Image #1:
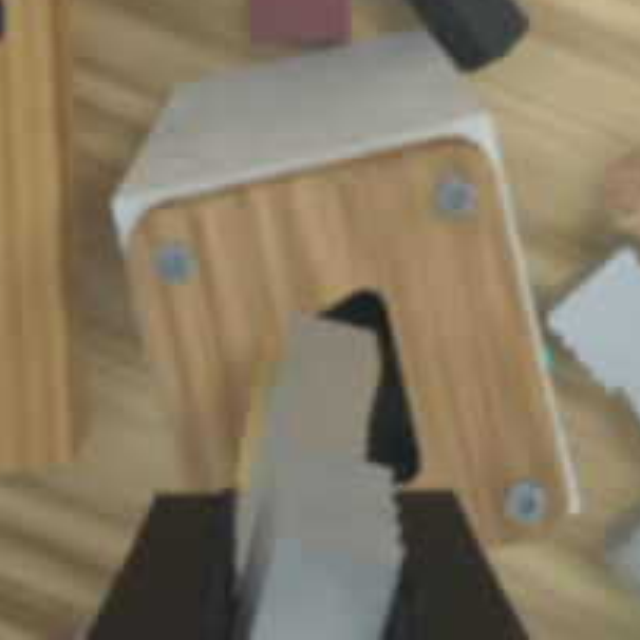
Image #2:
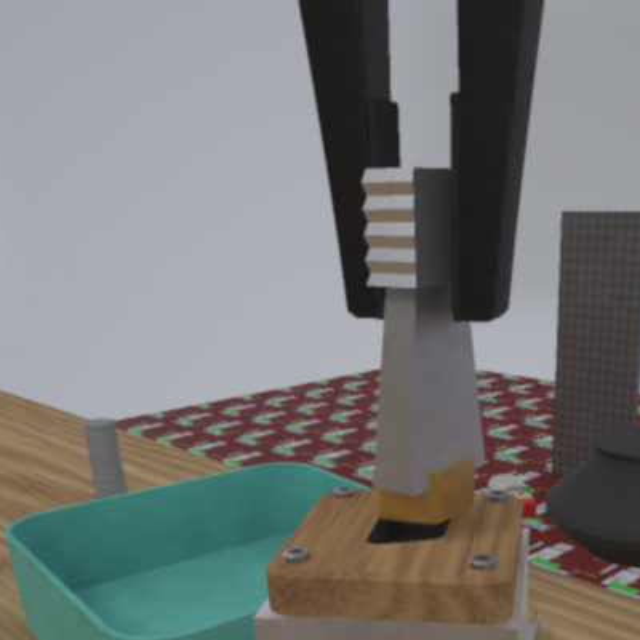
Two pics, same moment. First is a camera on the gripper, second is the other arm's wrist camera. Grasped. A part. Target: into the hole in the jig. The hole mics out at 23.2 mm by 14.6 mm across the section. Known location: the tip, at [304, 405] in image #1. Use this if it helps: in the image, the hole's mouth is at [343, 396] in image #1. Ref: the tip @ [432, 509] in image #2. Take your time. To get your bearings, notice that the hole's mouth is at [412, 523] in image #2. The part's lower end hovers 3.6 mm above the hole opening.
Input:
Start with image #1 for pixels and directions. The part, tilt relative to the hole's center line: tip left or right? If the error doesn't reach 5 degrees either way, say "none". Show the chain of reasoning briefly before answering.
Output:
Tip at [304, 405]
50 mm back along its center line: [306, 612]
If it were straight, that would be at [306, 612]
The difference has a component of 0.0 px right
At about 12.22 px/mm, that's 0.0 / 12.22 = 0.0 mm
Its tail end leans asin(0.0 / 50) = 0° that way
=> none
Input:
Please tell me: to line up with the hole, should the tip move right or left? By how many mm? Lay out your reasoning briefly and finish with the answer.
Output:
Tip at [304, 405], hole at [343, 396]
Gap along the axis ≈ 3.6 mm
Pushed straight in, it lands at [304, 395]
Its miss has a component of 38.4 px left
Scale that way ≈ 8.65 px/mm
Offset = 38.4 / 8.65 = 4.4 mm
=> 4.4 mm right
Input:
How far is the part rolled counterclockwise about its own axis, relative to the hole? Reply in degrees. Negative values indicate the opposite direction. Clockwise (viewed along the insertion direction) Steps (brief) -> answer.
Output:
Across its tip, its midline runs from [255, 392] to [353, 418]
Matched to the hole, that would run from [255, 417] to [354, 393]
So it's rolled about 28° clockwise
=> -28
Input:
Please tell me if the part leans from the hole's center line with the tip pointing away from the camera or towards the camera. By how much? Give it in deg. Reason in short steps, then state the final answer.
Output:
If it were straight, the part would be seen about 19° from end-on
It's seen about 19° from end-on
Its tail end leans 19 - 19 = 0°
=> 0 degrees
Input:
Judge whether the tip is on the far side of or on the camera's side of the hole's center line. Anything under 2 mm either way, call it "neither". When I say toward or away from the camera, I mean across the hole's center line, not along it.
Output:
neither
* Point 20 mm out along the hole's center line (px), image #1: [348, 460]
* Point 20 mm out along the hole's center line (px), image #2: [408, 424]
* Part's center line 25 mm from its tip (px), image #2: [429, 380]
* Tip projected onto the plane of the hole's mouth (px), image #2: [432, 526]
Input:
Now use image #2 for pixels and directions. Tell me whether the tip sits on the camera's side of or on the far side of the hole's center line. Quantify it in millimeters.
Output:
1.8 mm to the camera's side
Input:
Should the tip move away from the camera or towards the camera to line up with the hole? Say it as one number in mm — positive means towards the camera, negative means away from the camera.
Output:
-1.8
